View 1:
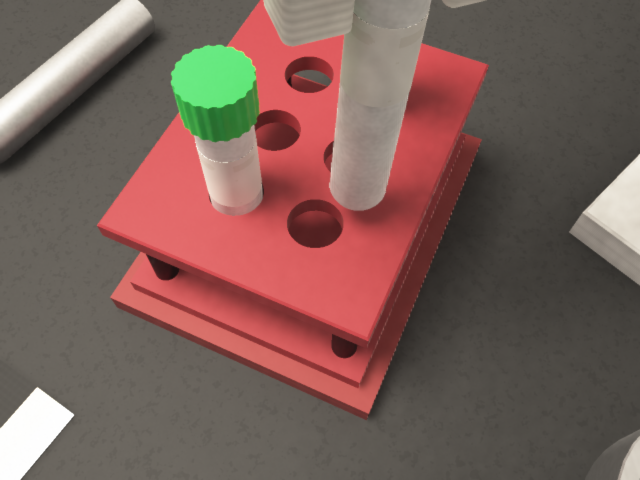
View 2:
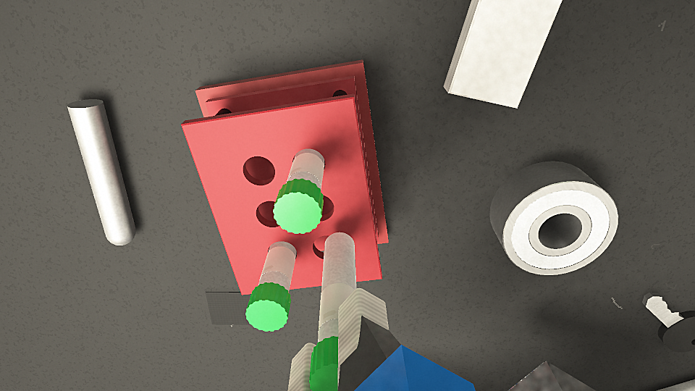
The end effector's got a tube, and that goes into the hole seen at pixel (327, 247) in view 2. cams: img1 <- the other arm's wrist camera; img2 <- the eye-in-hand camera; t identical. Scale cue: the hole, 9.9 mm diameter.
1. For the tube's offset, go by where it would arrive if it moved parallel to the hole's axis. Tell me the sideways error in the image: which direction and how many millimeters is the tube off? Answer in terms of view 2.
Right, 4 mm
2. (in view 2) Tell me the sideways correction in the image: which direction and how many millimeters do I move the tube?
Left, 4 mm
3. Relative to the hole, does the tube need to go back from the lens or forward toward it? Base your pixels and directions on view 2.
Back from the lens, 6 mm.
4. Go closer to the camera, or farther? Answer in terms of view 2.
Farther.
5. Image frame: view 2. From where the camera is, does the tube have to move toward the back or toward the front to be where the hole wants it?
back
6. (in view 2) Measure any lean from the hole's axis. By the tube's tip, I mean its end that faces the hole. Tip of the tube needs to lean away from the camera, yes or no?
No
